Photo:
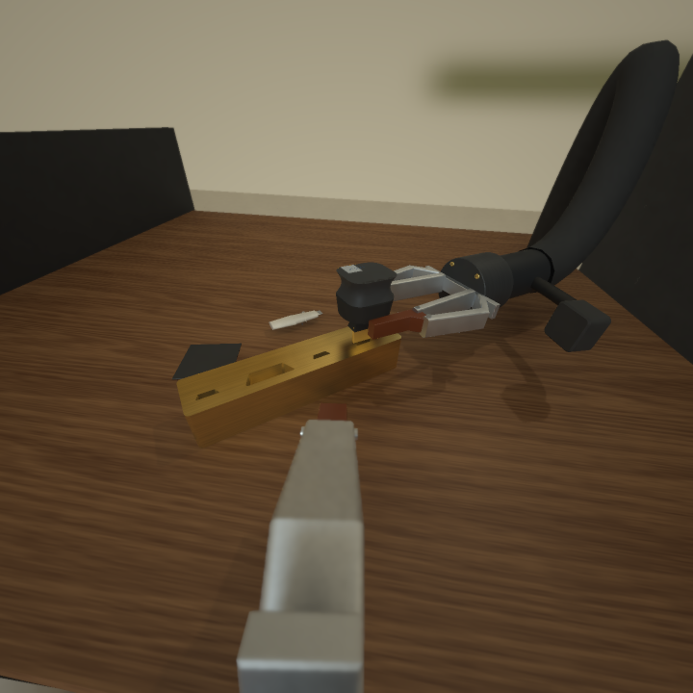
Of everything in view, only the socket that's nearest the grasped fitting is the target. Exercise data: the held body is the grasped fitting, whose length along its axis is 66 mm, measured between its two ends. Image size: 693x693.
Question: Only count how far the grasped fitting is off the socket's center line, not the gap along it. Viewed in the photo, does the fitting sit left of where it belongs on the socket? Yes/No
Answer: Yes
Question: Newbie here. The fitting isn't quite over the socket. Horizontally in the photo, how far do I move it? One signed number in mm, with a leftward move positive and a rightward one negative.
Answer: -3.4 mm
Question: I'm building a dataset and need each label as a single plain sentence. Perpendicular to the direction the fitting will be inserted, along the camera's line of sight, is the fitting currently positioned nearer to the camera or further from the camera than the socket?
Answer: It is positioned nearer to the camera.
